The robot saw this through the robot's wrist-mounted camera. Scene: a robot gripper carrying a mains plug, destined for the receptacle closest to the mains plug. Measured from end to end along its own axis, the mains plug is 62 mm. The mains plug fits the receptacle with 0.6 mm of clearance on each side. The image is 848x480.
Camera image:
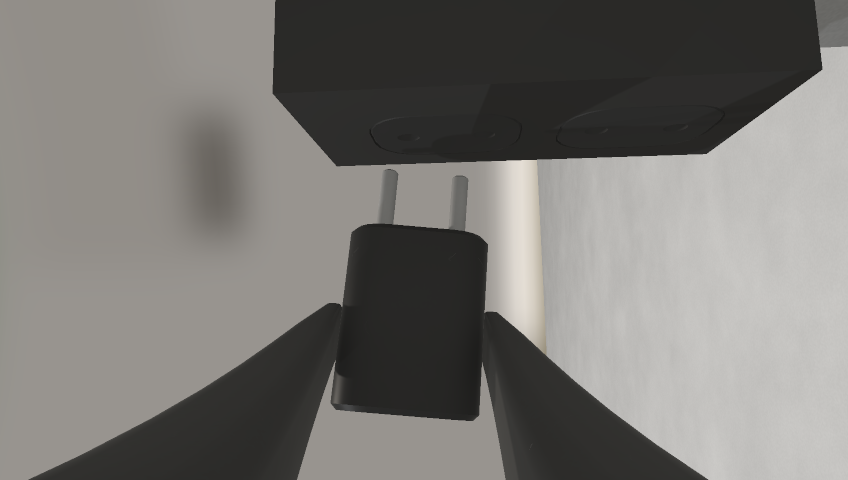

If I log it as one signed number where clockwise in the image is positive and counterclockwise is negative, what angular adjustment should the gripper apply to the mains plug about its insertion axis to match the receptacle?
-6°

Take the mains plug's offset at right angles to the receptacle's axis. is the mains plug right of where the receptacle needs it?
no

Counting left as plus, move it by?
-5 mm

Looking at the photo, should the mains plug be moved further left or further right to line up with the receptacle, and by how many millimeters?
Further right, 5 mm

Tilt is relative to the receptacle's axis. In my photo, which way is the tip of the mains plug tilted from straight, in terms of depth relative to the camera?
Away from the camera

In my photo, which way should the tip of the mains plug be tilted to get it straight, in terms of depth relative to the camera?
Toward the camera

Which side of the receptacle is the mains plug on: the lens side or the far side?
the far side

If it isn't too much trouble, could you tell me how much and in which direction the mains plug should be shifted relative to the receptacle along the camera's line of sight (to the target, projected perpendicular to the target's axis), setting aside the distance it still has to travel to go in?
12 mm toward the camera

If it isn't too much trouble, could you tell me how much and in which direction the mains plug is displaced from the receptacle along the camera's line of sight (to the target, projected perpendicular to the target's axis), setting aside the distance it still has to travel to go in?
12 mm away from the camera

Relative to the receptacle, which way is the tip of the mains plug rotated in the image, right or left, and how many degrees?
Right, 5 degrees
